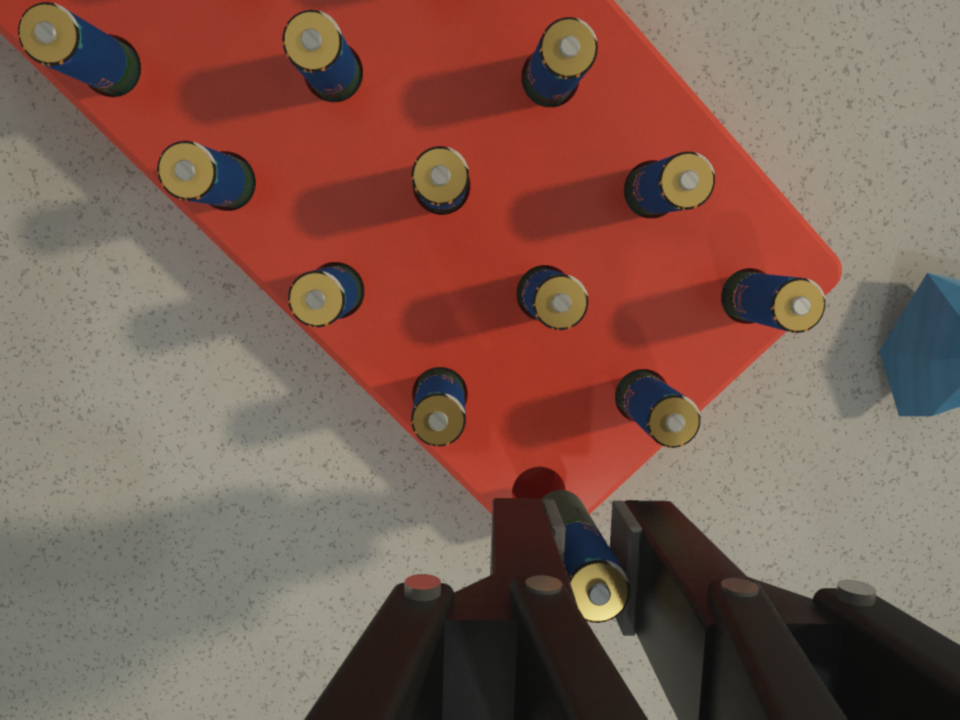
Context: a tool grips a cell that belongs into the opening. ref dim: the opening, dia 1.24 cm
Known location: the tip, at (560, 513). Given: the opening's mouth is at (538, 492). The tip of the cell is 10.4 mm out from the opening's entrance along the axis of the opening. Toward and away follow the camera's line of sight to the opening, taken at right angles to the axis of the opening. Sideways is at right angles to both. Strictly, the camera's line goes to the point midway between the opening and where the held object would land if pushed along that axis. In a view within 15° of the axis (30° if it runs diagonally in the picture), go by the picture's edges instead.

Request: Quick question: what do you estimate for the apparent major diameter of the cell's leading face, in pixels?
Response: 47 px

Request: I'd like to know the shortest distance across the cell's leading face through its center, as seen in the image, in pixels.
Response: 45 px

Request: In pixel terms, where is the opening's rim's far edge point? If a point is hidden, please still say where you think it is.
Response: (548, 517)

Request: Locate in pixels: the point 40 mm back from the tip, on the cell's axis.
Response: (593, 582)

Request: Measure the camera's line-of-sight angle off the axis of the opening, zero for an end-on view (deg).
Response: 19 degrees

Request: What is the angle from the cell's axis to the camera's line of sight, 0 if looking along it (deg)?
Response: 18 degrees

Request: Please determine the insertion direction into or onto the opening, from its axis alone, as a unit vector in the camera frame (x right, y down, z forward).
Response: [-0.04, -0.16, 0.99]

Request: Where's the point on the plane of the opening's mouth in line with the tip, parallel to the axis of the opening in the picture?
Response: (554, 497)

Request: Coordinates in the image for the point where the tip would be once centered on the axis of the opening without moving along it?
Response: (544, 508)

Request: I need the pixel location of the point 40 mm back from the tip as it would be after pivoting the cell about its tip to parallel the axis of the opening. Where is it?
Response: (593, 595)

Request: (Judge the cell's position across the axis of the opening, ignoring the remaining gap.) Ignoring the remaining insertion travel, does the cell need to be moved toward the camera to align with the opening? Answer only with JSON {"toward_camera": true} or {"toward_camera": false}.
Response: {"toward_camera": true}

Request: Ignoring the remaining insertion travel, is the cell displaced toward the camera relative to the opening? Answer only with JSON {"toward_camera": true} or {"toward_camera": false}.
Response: {"toward_camera": false}

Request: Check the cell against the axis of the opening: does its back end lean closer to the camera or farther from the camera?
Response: closer

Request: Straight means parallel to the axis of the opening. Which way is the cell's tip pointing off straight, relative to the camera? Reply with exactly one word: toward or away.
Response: away

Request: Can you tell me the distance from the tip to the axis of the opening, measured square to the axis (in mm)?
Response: 3.7 mm

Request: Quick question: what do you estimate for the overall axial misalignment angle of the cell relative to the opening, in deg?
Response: 3 degrees
